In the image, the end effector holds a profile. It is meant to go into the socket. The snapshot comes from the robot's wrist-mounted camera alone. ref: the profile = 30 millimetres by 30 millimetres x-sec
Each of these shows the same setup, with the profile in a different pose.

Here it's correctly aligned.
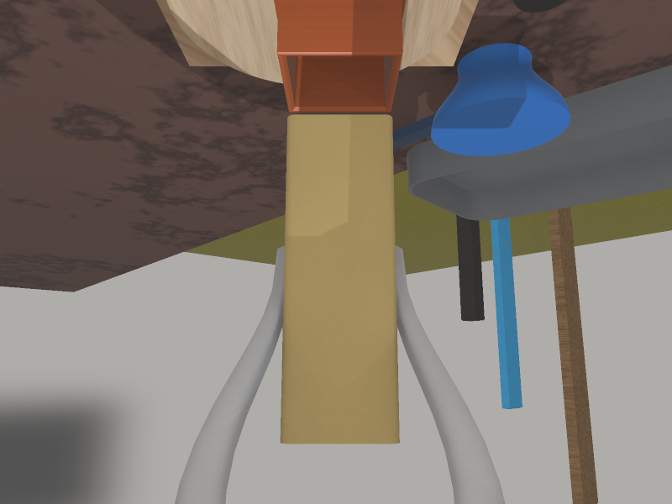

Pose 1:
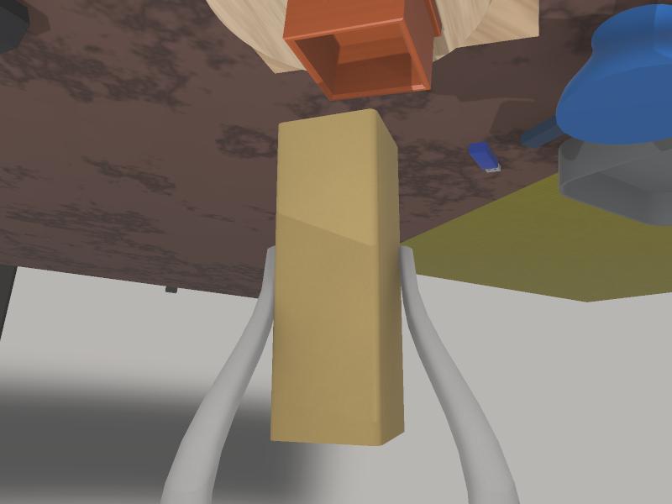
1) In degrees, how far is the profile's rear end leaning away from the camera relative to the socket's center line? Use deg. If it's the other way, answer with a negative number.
+1

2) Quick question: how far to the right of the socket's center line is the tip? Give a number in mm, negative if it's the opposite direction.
-4.1

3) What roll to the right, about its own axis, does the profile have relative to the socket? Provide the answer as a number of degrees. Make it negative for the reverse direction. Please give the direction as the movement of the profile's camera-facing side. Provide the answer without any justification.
+2

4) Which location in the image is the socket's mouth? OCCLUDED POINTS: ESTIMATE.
(361, 66)

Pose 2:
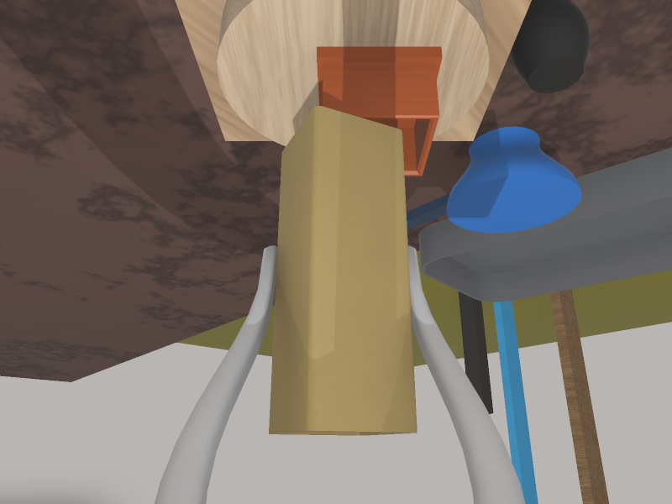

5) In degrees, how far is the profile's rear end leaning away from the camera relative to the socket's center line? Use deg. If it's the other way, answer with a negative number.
+1

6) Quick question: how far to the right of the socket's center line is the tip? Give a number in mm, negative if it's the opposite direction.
-12.1

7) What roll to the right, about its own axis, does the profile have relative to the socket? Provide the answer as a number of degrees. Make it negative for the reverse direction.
+26

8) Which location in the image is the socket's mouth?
(377, 149)

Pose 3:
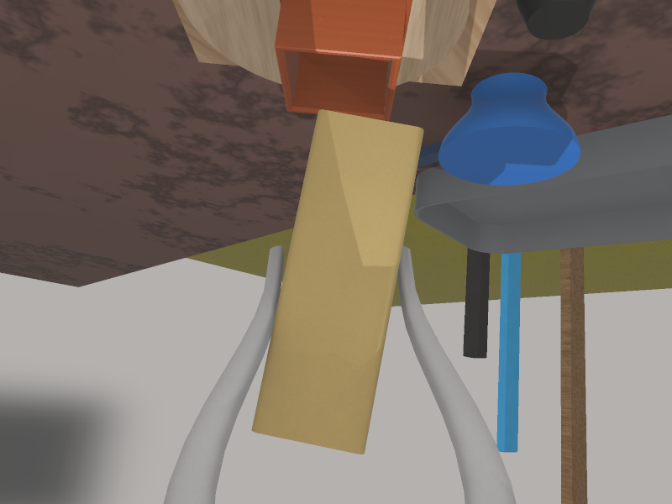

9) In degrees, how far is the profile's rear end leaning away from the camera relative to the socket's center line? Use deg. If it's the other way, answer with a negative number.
+8

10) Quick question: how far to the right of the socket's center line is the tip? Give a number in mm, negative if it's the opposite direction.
+11.2

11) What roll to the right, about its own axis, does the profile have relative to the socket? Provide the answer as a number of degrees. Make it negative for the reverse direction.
0

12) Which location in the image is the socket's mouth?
(337, 87)

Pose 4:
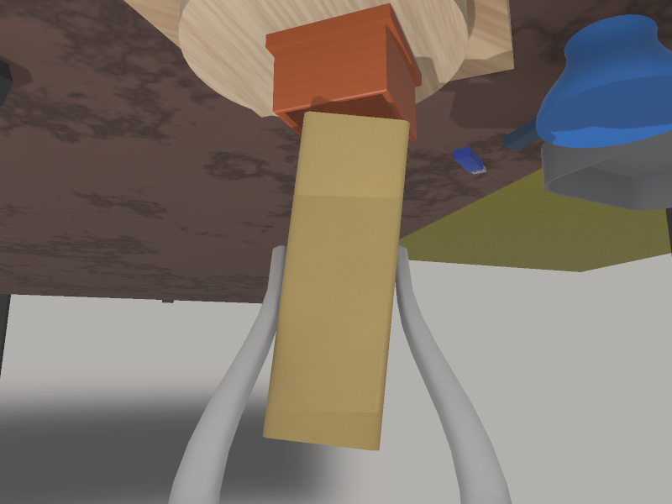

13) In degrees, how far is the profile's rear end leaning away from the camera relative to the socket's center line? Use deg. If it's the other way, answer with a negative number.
+2

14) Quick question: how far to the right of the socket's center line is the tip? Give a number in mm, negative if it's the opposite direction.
+2.4

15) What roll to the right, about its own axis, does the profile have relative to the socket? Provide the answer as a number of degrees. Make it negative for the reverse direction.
+20

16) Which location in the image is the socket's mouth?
(348, 127)

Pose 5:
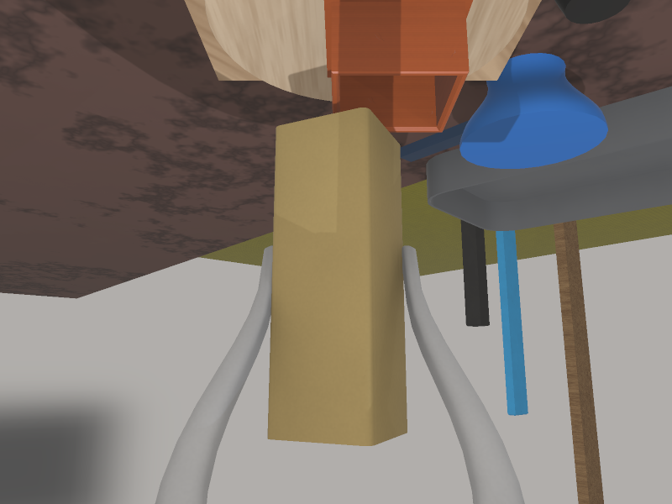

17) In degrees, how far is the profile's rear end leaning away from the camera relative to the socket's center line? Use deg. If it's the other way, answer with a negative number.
0

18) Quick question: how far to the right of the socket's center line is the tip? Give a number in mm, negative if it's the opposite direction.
-16.0

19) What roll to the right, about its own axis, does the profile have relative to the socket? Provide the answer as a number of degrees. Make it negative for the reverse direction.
-25

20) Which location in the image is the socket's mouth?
(393, 106)
